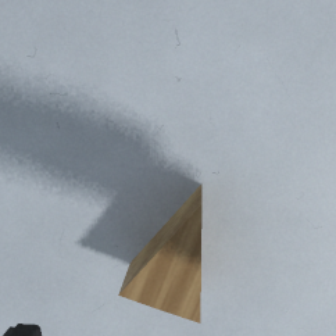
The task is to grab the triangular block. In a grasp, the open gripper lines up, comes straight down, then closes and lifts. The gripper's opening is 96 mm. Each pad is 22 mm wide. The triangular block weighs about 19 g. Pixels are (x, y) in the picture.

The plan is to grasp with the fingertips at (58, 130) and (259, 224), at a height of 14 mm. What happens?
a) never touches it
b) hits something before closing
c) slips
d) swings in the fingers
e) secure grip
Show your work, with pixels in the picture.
Way in: clear.
The fingers overlap it by 21 mm from their tips.
Width at the pads: 8 mm
Once gripped, the pads press on it about 20° from head-on.
Weight: about 19 g
Center of mass: (175, 260), 26 mm horizontally from the middle of where it's gripped
The pads can hold that.
Answer: e
